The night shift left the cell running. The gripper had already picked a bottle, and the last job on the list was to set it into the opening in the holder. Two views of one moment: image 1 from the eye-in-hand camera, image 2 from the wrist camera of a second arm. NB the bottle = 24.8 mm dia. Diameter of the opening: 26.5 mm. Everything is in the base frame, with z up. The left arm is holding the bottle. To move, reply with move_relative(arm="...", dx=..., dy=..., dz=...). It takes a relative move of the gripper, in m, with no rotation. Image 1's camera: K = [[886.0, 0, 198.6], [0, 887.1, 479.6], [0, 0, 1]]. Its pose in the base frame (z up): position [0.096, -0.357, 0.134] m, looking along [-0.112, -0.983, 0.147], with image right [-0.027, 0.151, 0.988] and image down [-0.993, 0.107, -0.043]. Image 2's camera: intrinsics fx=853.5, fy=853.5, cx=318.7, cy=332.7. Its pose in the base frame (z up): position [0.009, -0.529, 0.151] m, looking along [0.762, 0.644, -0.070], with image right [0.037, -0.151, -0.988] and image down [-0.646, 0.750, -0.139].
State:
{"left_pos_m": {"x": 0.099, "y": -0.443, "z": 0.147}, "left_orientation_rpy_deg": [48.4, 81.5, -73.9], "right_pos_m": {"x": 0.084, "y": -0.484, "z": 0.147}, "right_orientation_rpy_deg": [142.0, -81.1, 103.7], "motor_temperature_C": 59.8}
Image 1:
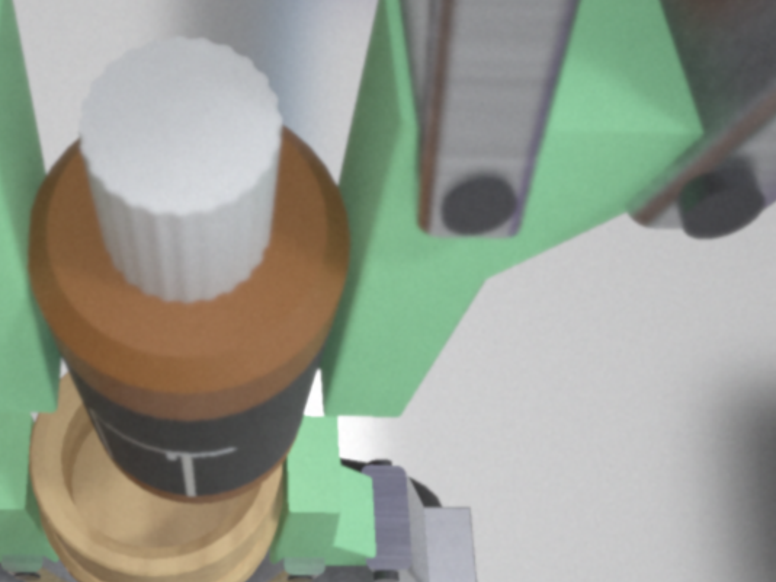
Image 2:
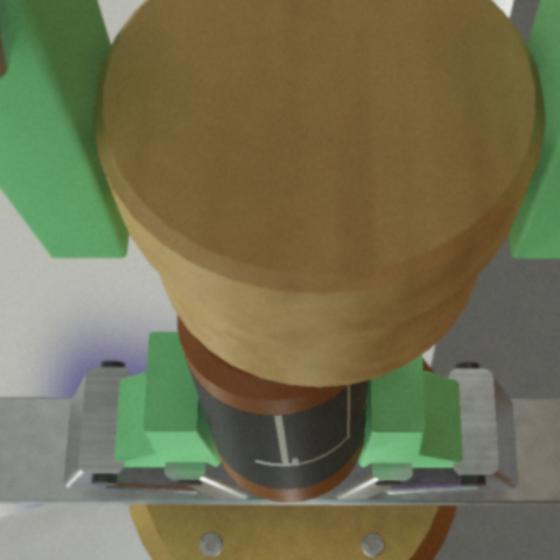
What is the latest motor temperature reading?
59.8 C
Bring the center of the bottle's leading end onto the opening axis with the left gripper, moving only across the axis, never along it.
move_relative(arm="left", dx=0.000, dy=-0.001, dz=-0.006)
